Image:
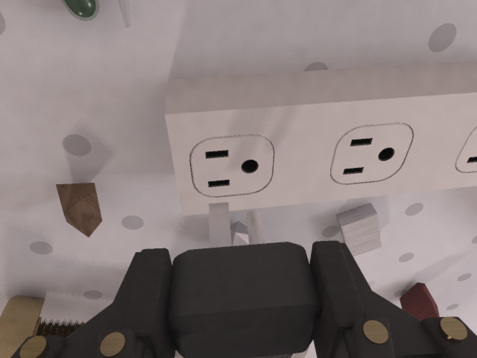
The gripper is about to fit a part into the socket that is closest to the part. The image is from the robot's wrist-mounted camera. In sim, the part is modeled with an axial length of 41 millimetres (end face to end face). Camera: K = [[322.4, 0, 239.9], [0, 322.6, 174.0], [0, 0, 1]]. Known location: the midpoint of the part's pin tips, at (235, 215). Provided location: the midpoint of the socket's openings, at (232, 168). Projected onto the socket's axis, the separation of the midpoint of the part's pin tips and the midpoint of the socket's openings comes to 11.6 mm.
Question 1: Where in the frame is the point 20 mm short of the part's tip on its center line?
(240, 267)
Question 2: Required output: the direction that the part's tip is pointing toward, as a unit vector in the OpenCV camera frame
[-0.08, -0.65, 0.76]
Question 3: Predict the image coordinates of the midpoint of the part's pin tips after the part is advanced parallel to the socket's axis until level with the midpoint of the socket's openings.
(231, 192)
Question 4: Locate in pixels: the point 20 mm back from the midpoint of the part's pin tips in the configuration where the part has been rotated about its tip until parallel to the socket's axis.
(243, 266)
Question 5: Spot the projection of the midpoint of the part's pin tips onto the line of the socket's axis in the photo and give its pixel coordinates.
(237, 190)
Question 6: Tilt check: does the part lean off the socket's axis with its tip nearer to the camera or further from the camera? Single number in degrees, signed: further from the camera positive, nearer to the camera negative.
-1
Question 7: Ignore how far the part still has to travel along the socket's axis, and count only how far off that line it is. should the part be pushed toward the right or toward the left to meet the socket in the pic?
toward the right
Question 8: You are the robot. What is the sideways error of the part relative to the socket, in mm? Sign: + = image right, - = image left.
-2.0 mm
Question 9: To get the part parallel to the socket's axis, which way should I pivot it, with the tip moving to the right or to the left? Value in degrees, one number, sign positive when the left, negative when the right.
3
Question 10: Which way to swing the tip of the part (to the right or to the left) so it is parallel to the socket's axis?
left
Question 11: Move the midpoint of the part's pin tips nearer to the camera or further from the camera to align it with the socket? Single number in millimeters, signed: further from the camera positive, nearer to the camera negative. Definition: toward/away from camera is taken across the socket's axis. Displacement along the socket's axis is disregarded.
-11.1
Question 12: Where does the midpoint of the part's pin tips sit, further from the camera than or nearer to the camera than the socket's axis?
further
